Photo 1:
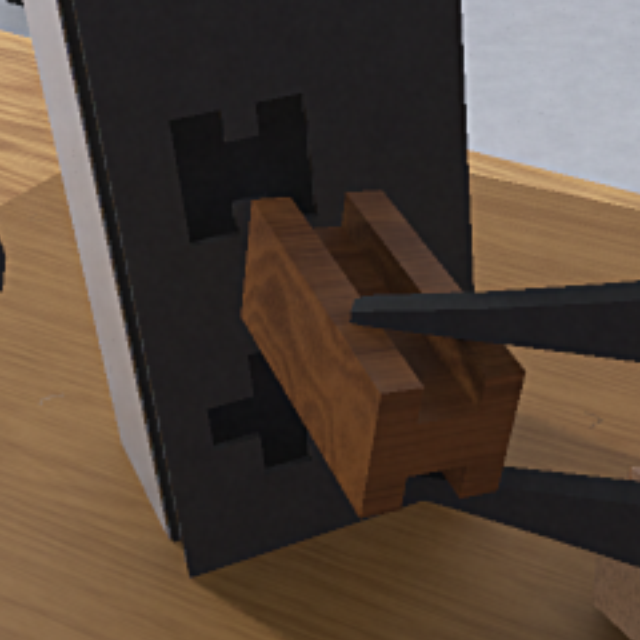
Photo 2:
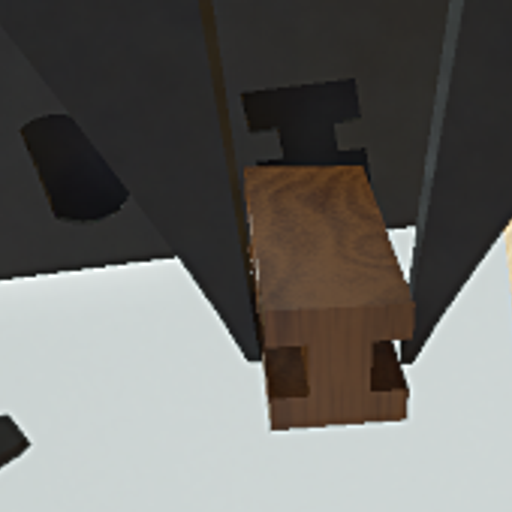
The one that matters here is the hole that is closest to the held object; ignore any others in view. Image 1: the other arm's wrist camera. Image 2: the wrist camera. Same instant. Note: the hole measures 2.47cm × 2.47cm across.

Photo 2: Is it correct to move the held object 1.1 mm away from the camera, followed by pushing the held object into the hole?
No. That move goes the wrong way. Tilt the held object's back end 7° left, pivoting on its tip. Turn it 10° counterclockwise, as seen from its back end. Move the held object 1.1 mm toward the camera. Then slide it straight in.

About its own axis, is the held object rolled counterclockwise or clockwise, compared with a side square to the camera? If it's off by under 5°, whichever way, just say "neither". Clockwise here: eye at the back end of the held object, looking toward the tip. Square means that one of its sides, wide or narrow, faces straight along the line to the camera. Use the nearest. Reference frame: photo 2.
clockwise
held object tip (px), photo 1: [311, 253]
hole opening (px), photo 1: [247, 170]
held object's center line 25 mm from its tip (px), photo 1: [371, 341]
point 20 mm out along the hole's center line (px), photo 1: [284, 214]
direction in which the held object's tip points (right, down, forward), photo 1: [-0.46, -0.59, 0.67]
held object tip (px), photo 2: [305, 220]
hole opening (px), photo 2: [308, 141]
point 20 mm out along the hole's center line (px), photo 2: [306, 180]
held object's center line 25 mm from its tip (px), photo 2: [320, 286]
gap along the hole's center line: 35.8 mm
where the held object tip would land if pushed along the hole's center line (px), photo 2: [308, 146]
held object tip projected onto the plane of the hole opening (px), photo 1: [240, 170]
